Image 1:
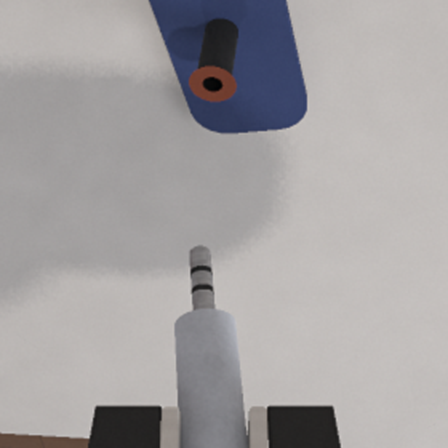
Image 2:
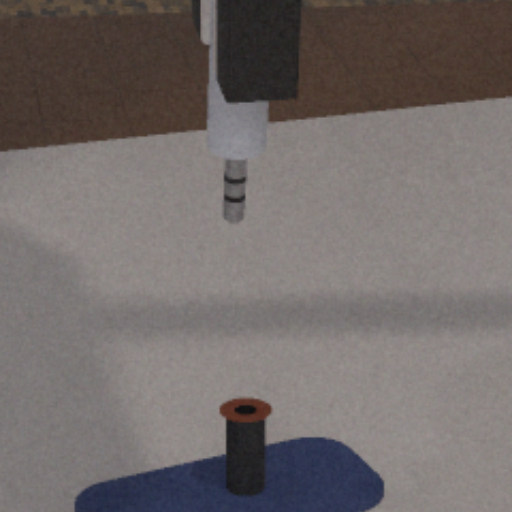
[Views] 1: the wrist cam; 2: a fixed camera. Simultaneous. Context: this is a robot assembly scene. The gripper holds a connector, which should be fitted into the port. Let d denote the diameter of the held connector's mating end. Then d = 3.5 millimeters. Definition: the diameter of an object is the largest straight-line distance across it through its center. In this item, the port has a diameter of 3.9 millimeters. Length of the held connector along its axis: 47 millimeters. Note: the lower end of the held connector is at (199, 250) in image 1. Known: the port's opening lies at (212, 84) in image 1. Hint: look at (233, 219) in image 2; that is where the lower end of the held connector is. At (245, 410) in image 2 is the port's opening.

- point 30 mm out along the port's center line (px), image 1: (190, 210)
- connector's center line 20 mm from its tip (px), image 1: (207, 359)
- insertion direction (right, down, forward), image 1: [0.12, -0.78, 0.61]
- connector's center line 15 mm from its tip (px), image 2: (236, 139)
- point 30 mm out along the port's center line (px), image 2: (245, 248)
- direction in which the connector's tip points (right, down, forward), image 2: [-0.07, 0.83, 0.56]
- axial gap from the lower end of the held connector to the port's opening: 36.2 mm
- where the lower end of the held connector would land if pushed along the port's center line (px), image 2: (234, 417)
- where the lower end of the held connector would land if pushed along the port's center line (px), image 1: (224, 94)
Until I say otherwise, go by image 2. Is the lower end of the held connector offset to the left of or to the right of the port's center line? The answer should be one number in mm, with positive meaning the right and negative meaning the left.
-2.0
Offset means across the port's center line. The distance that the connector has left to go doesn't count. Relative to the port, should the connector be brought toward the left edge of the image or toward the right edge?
It should be brought toward the right edge.
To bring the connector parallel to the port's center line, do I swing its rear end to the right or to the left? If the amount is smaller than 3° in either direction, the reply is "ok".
ok
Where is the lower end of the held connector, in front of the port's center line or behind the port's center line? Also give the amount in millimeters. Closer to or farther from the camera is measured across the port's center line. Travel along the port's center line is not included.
2.6 mm in front
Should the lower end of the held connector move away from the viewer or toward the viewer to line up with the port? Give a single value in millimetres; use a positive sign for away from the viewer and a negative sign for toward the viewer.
+2.6
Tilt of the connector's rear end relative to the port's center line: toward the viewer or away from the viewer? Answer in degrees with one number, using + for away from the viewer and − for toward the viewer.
-10.6
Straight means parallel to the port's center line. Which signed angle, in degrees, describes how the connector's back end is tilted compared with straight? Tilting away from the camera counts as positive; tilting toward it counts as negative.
-10.6°
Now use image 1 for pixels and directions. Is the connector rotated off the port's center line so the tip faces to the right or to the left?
left
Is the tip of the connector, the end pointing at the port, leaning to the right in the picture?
No
